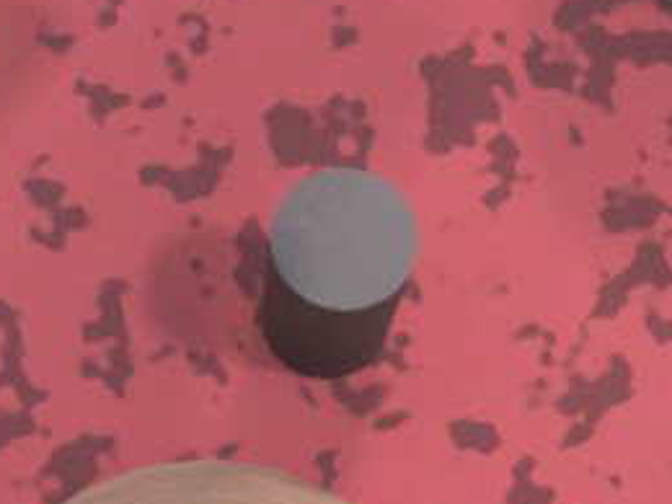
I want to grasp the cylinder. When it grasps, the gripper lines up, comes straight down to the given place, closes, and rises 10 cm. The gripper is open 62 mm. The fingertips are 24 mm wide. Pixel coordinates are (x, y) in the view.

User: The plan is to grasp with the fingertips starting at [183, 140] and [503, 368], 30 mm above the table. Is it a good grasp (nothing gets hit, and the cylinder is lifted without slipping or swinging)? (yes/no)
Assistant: yes
